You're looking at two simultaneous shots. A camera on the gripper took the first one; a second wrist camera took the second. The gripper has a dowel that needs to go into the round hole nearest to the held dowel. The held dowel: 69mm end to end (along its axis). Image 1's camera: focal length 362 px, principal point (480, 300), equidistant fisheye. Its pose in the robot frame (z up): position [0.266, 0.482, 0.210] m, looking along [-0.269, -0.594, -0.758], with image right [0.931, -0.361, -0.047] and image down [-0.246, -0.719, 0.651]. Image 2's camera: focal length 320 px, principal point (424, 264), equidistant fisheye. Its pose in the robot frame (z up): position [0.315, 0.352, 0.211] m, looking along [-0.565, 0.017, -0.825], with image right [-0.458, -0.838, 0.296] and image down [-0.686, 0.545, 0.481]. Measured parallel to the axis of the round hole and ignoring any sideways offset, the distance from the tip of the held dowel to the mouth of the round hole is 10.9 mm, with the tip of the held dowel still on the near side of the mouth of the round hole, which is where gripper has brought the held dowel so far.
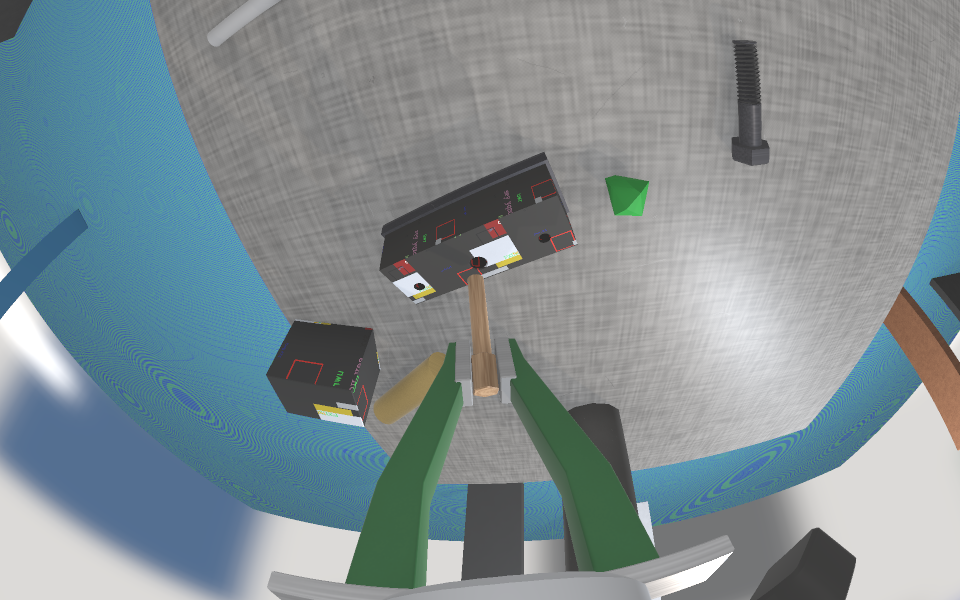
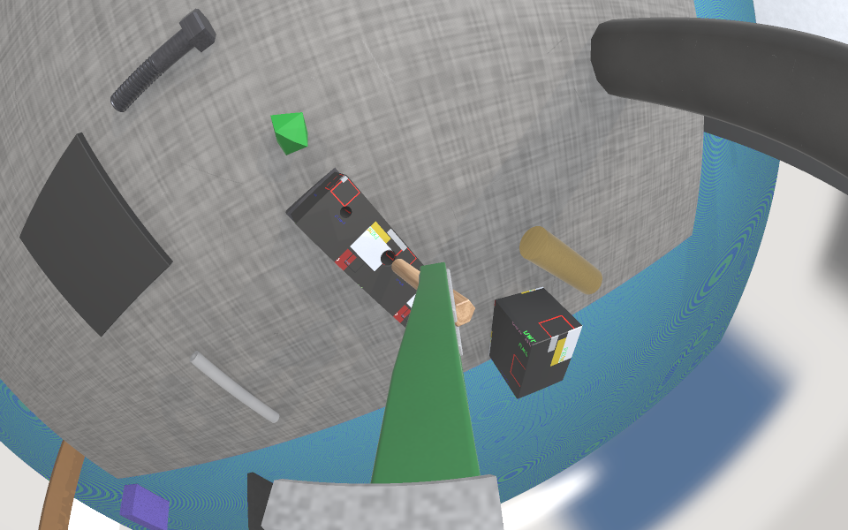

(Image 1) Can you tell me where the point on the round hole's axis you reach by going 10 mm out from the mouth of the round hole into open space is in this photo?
(479, 276)
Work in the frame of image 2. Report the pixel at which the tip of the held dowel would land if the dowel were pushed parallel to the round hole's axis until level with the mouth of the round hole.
(391, 260)
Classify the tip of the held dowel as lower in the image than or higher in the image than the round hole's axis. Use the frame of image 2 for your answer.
Lower
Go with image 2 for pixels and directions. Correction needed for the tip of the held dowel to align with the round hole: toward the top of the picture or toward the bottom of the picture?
Up
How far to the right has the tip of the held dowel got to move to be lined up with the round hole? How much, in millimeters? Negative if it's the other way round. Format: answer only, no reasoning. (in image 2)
-2.1
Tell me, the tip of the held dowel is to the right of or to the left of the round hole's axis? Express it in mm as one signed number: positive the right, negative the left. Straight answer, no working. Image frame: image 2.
2.1
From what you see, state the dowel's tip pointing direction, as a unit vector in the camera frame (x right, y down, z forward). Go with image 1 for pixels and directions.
[-0.08, -0.80, 0.59]
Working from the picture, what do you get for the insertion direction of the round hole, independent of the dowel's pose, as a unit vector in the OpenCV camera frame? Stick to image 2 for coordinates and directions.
[-0.47, -0.33, 0.82]
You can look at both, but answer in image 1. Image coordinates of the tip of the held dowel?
(475, 279)
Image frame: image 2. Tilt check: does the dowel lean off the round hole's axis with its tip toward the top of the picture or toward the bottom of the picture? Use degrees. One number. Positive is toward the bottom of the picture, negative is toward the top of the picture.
1
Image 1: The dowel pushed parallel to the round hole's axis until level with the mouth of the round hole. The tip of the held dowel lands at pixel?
(474, 265)
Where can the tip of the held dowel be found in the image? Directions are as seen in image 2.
(398, 265)
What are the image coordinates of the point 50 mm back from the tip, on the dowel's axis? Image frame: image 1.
(482, 357)
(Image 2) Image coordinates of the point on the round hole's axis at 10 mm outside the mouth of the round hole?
(394, 263)
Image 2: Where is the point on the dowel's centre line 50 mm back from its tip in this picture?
(441, 297)
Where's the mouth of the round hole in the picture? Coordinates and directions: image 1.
(478, 263)
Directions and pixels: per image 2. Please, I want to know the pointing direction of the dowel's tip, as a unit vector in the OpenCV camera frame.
[-0.48, -0.30, 0.82]
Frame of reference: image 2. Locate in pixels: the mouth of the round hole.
(388, 258)
